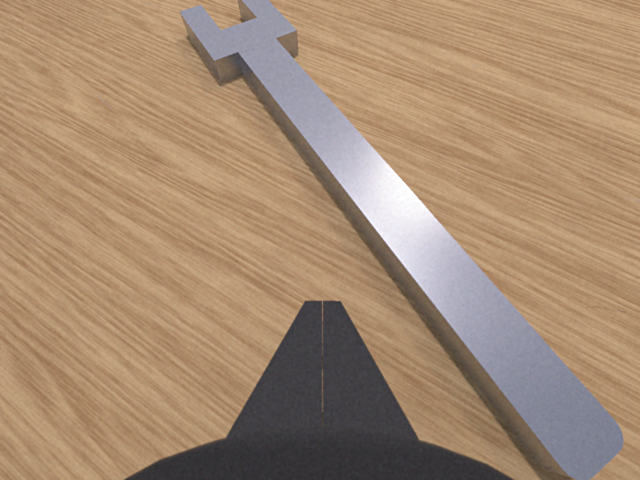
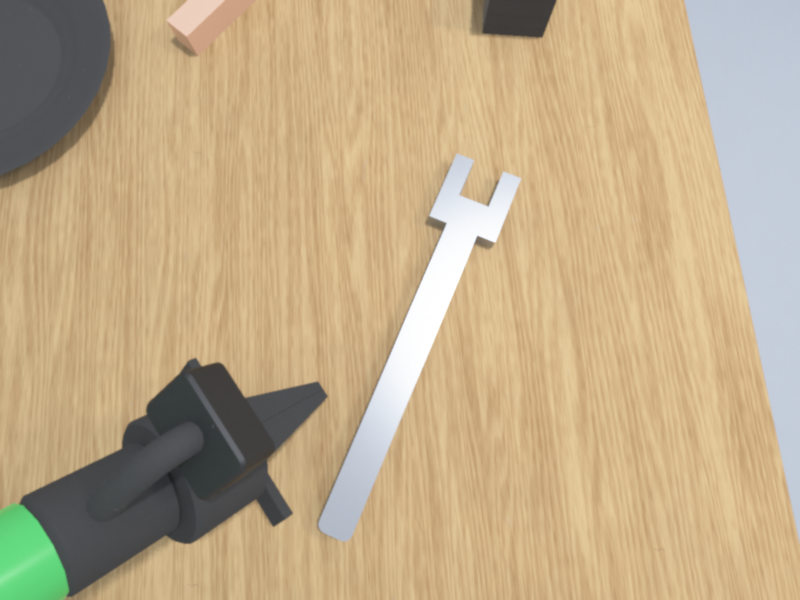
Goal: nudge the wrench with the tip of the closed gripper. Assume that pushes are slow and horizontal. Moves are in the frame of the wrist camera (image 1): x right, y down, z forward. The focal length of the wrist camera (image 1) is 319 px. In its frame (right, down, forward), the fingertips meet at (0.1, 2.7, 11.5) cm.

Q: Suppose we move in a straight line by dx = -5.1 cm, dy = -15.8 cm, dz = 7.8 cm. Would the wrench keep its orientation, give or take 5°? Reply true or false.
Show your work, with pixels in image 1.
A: The push goes from (322, 314) to (237, 23).
In image 1, it goes mostly up.
The center of mass is at (325, 138).
The push's line passes left of the center of mass.
Pushing up, left of the center of mass, turns it clockwise.
Answer: false

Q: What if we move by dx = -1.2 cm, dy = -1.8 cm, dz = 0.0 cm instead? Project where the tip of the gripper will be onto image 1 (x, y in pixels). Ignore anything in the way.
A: (289, 264)

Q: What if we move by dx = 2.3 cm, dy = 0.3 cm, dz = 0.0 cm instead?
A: (386, 321)
